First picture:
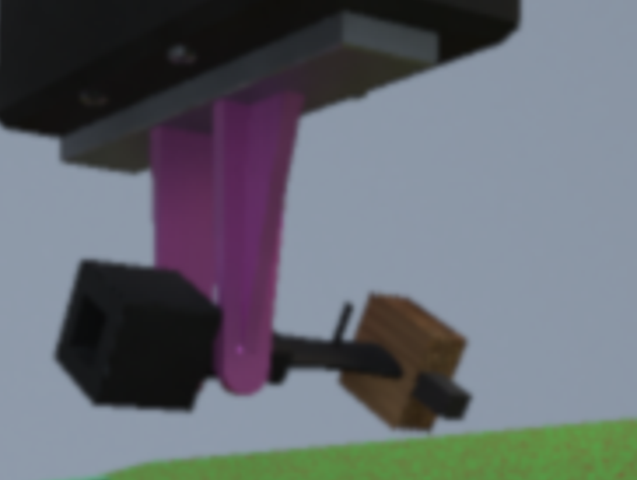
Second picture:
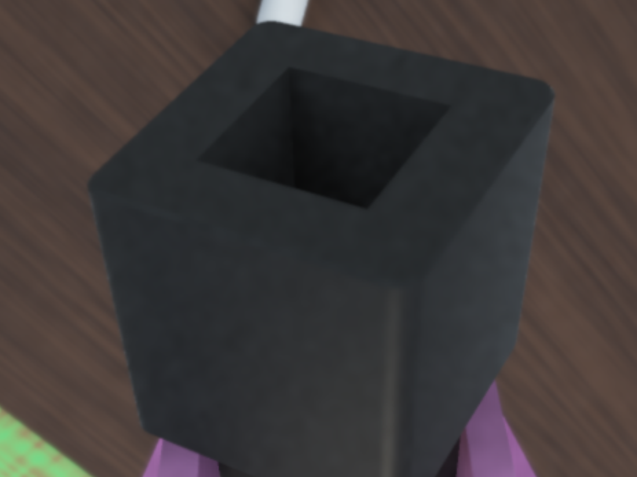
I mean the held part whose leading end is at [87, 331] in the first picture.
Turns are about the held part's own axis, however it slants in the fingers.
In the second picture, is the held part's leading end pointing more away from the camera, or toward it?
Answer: toward
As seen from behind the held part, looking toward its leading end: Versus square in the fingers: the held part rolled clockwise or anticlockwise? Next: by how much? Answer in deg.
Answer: 29° anticlockwise
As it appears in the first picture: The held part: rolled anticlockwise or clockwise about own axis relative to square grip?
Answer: clockwise
